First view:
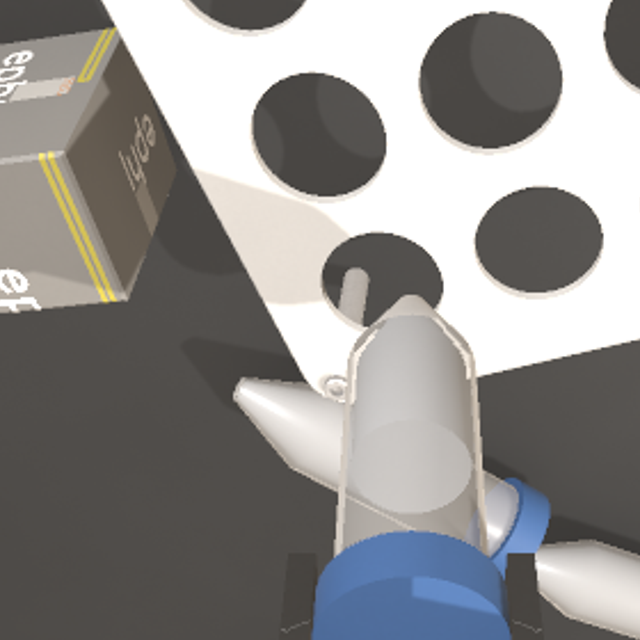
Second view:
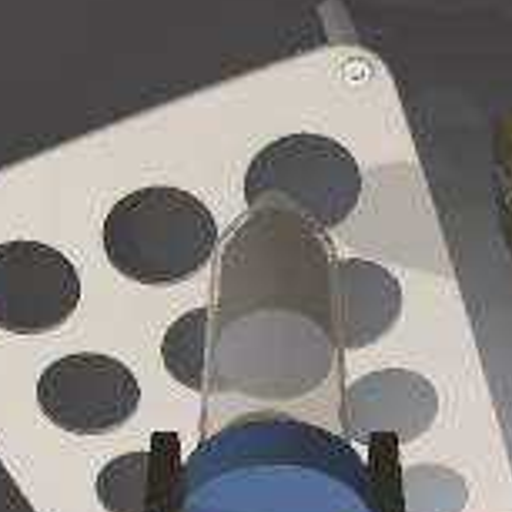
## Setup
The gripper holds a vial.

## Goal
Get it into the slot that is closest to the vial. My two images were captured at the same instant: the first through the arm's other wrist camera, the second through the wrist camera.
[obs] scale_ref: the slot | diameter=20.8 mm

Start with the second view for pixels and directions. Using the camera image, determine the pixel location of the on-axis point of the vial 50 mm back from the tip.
[274, 396]
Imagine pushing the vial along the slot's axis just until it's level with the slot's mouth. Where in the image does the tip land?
[272, 187]
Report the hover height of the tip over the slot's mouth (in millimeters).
5.5 mm
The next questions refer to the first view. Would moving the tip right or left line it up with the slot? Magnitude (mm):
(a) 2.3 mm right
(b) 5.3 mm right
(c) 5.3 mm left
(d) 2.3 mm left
c
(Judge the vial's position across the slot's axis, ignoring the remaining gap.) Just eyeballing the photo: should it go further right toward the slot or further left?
It should go further left.
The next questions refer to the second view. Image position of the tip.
[274, 201]
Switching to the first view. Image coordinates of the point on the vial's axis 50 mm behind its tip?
[411, 509]
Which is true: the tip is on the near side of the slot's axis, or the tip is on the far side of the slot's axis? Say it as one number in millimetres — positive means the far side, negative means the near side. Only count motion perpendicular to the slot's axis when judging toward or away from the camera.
-0.7
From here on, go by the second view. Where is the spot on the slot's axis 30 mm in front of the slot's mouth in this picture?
[320, 274]
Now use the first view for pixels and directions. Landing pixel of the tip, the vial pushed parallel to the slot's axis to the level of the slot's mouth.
[413, 288]
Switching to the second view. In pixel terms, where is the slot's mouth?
[302, 186]
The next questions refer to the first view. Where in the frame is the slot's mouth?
[382, 286]
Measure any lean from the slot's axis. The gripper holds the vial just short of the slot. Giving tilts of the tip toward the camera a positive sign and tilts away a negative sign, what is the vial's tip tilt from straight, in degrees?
-5.0°
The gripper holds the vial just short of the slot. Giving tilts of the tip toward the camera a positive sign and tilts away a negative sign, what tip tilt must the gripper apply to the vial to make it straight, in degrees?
+5.0°
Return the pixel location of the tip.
[411, 307]
